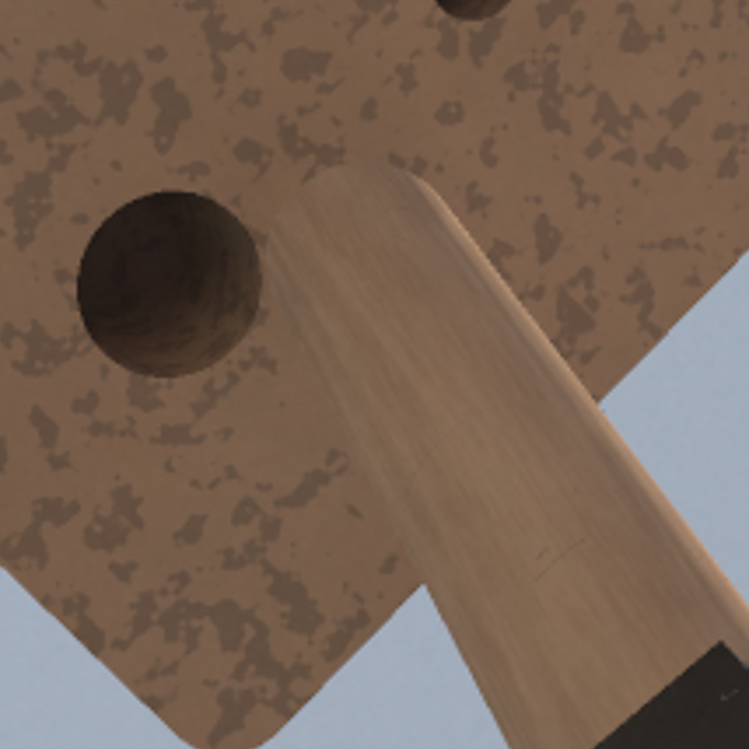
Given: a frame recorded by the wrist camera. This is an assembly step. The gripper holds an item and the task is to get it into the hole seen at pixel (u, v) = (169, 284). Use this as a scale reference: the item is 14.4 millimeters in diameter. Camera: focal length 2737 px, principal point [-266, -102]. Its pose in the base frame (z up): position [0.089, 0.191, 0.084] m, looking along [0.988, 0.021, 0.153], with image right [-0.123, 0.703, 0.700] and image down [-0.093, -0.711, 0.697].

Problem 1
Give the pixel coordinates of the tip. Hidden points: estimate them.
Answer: [355, 245]
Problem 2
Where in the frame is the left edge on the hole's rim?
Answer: [76, 287]
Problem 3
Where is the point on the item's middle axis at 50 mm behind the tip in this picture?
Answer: [548, 550]
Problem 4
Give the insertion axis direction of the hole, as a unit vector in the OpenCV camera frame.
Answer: [-0.12, -0.09, 0.99]
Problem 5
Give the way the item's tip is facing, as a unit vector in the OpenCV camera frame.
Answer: [0.00, -0.23, 0.97]
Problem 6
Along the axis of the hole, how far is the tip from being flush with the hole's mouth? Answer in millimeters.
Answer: 8.8 mm
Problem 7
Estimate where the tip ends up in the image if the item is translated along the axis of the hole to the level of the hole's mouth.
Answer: [316, 220]
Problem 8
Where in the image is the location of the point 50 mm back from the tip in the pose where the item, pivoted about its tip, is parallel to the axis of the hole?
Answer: [660, 436]
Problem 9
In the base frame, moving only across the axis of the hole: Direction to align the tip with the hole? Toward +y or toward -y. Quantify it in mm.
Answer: -y, 11.7 mm
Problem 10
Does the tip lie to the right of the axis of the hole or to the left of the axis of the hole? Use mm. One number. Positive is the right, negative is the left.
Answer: 11.7
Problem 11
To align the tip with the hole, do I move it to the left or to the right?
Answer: left
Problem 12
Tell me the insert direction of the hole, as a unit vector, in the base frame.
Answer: [1.00, 0.00, 0.00]
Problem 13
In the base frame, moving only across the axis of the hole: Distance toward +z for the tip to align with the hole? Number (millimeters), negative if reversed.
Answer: -4.9
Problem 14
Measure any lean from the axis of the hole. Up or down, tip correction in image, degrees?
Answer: Down 8°
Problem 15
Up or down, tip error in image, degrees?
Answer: Up 8°
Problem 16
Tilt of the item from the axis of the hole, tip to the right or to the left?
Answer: right
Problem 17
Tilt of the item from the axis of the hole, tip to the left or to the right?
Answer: right
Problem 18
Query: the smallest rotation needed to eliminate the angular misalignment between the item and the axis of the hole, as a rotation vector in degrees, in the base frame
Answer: [0, -1, -10]
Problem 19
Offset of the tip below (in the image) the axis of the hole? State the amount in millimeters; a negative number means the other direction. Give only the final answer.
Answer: -4.8
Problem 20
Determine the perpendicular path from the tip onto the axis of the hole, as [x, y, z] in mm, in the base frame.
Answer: [0.0, -11.7, -4.9]
